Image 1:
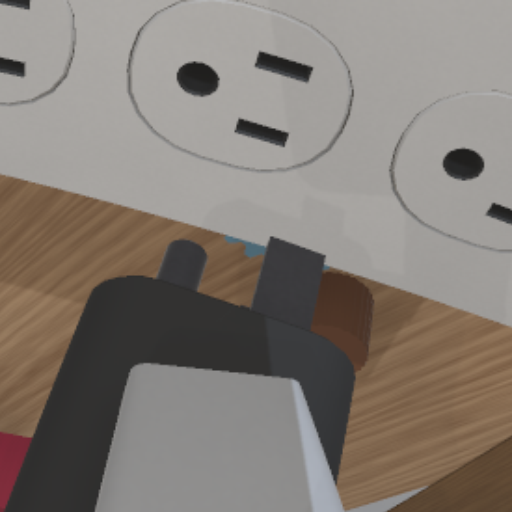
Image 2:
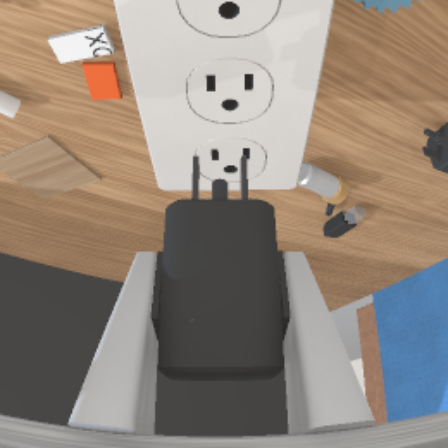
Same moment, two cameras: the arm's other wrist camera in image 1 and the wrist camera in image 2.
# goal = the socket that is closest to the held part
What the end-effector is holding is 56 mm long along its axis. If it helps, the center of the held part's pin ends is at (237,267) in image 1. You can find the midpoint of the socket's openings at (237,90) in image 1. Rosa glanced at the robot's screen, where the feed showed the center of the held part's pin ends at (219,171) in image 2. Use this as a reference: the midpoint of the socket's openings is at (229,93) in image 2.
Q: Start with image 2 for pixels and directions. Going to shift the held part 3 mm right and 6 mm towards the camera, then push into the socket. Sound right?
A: No. That move goes the wrong way. Move the held part 3 mm right and 6 mm away from the camera. Then push it straight in.
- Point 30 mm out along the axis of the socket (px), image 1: (195,235)
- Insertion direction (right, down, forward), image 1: [0.22, -0.84, 0.49]
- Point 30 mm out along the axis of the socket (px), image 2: (231,165)
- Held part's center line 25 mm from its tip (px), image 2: (220,254)
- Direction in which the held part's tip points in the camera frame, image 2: [-0.01, -0.81, 0.58]
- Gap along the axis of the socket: 36 mm
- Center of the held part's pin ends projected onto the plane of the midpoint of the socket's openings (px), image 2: (220,81)
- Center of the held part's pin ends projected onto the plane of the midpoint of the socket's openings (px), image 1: (280,84)
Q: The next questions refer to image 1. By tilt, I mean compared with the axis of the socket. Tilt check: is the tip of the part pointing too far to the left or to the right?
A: right
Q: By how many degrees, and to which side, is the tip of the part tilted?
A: 2° to the right
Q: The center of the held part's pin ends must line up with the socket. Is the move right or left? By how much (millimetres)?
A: 6 mm left
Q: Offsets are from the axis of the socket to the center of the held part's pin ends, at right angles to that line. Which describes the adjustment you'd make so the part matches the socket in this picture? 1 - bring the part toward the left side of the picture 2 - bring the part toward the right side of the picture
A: 1
